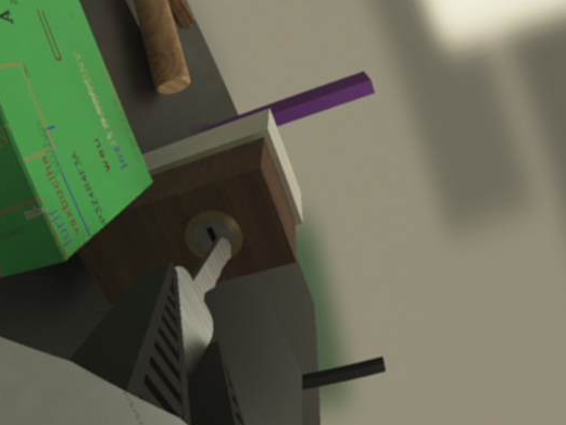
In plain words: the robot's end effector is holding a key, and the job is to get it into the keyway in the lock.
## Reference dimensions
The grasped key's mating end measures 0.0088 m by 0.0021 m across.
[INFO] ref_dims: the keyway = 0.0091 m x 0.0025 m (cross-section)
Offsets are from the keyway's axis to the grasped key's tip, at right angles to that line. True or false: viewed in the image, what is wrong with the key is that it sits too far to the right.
True
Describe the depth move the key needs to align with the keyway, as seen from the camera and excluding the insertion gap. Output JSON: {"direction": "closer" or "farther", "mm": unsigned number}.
{"direction": "farther", "mm": 3.7}
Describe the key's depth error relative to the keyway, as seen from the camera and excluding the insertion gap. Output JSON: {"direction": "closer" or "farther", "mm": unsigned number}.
{"direction": "closer", "mm": 3.7}
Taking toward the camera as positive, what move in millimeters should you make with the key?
-3.7 mm
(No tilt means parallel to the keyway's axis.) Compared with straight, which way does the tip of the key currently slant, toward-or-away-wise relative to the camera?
Toward the camera
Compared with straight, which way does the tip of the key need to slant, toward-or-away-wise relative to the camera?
Away from the camera
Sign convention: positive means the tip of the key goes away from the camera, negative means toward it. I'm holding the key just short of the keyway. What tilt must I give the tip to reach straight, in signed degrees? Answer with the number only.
4.9
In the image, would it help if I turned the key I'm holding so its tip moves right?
No
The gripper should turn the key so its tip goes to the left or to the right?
So the tip goes to the left.
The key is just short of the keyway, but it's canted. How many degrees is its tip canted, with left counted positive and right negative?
-11.1°
